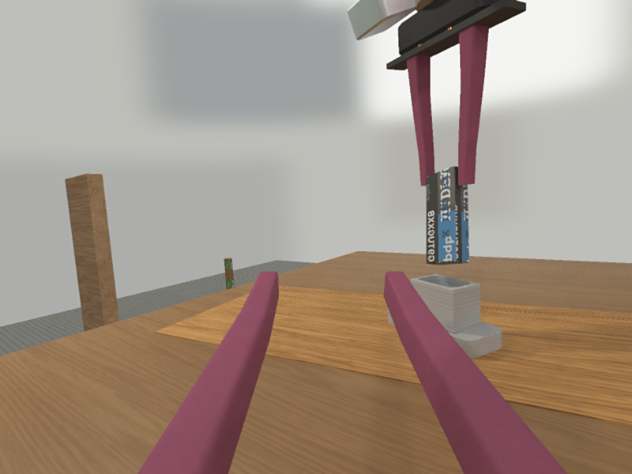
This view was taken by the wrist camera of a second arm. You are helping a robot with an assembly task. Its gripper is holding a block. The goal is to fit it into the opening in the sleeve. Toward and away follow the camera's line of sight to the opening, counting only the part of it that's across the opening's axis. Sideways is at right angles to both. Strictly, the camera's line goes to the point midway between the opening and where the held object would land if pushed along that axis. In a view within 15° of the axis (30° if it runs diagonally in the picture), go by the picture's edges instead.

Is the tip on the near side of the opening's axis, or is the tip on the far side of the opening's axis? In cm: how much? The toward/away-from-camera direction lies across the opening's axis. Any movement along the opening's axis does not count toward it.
Unclear from this view: probably between 0.20 cm to the far side and 1.90 cm to the far side. A closer look or another angle would help.
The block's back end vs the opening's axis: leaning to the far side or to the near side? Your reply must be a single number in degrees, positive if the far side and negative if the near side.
17
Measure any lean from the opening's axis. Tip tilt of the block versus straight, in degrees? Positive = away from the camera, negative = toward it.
-17°
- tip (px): [447, 263]
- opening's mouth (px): [443, 281]
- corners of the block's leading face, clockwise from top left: [425, 263], [455, 261], [470, 263], [439, 265]
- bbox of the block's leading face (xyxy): [425, 261, 470, 265]
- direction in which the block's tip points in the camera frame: [-0.06, 0.98, -0.17]
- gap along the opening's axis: 1.47 cm
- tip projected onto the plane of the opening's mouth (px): [447, 279]
